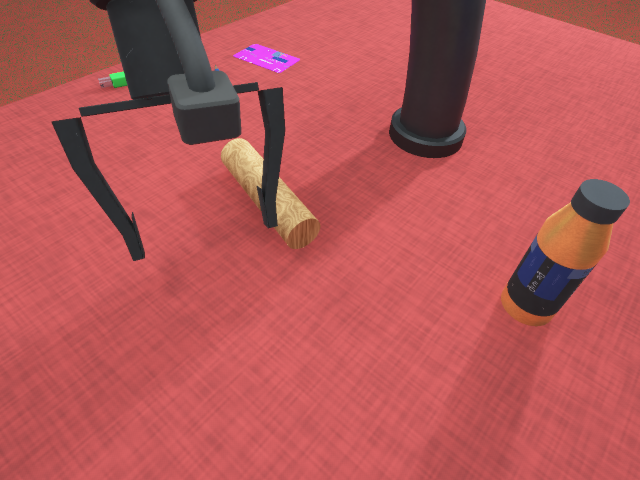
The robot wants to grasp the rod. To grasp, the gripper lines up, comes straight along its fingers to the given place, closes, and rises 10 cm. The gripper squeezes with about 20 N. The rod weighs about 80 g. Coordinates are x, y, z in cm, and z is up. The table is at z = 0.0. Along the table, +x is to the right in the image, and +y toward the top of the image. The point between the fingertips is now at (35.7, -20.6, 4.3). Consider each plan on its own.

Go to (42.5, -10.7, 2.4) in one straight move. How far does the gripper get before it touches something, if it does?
About 2.5 cm

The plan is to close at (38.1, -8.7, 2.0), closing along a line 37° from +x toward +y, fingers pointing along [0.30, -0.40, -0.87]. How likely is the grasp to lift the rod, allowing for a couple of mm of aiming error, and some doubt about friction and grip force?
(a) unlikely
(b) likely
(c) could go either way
b

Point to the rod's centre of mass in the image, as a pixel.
(267, 190)
